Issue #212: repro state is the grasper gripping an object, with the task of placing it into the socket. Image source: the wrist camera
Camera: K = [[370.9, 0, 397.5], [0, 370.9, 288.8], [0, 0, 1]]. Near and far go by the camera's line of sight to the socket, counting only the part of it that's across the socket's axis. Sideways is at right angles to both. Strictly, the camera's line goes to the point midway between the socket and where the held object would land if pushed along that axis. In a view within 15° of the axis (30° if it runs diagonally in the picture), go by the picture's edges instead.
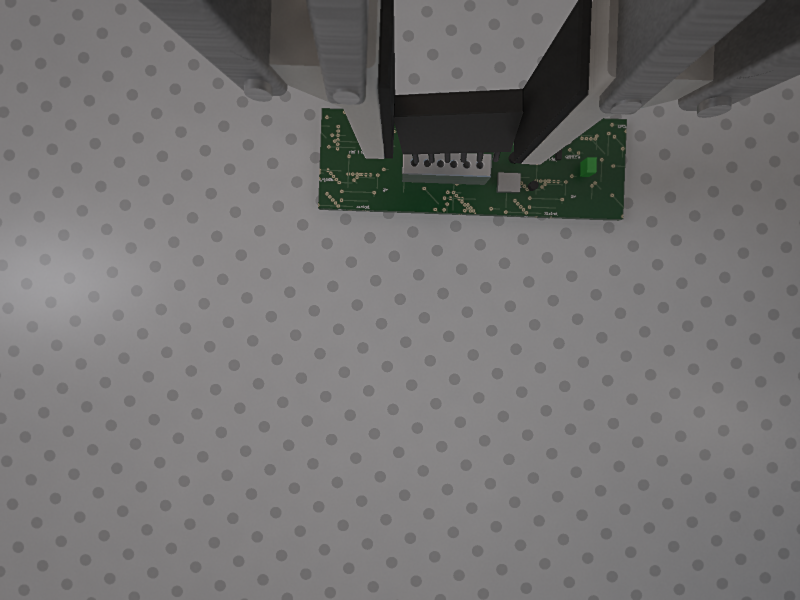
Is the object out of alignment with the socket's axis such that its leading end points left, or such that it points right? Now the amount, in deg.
10° right
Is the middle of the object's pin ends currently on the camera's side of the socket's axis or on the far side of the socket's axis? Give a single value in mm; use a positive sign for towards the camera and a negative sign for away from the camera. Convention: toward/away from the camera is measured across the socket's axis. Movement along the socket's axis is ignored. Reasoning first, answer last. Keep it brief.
Leading end at [455, 160], socket at [447, 163]
Gap along the axis ≈ 23.3 mm
Pushed straight in, it lands at [446, 181]
Its miss has a component of 16.3 px towards the camera
Scale that way ≈ 2.59 px/mm
Offset = 16.3 / 2.59 = 6.3 mm
Final answer: 6.3
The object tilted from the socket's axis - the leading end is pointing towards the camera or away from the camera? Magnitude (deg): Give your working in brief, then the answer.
Leading end at [455, 160]
20 mm back along its center line: [456, 125]
If it were straight, that would be at [466, 134]
The difference has a component of 5.0 px away from the camera
At about 3.7 px/mm, that's 5.0 / 3.7 = 1.4 mm
Its top leans asin(1.4 / 20) = 4° that way, so its leading end points towards the camera
Final answer: 4° towards
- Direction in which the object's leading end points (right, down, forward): [0.14, 0.13, 0.98]
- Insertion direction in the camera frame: [0.00, 0.00, 1.00]
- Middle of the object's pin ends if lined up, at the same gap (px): [456, 139]
